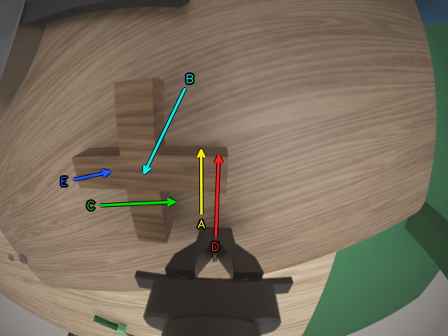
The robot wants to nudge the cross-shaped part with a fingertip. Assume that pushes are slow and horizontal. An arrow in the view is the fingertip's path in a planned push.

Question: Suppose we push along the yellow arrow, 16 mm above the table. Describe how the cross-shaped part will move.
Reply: It slides, and turns counterclockwise by about 30° (seen from above).
